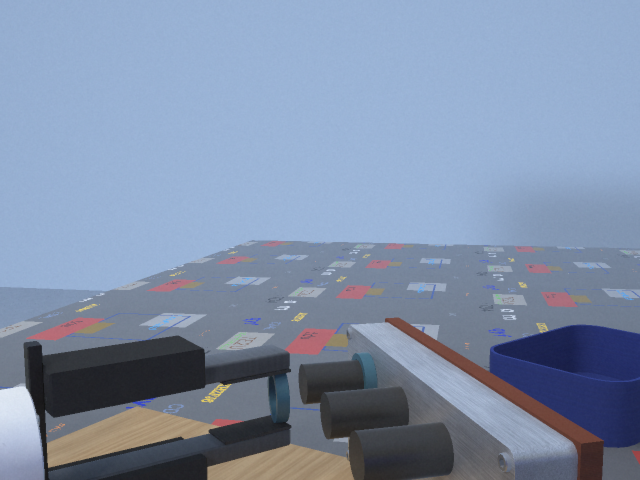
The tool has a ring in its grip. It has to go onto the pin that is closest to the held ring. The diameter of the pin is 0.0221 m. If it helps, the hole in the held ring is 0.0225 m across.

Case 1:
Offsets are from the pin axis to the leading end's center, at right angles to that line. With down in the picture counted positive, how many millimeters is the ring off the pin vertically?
4.4 mm

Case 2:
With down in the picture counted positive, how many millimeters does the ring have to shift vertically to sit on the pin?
-4.4 mm
